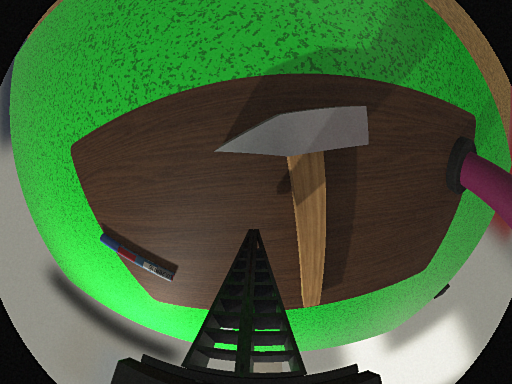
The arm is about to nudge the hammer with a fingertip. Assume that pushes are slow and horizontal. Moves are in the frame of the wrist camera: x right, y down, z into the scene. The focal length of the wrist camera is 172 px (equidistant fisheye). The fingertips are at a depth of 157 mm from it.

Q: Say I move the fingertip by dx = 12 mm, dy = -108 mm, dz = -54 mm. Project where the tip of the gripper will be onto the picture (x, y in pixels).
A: (271, 89)

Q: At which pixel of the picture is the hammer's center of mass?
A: (308, 150)

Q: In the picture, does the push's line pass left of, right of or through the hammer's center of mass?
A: Left of it

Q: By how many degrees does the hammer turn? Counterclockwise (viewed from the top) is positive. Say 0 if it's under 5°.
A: -42
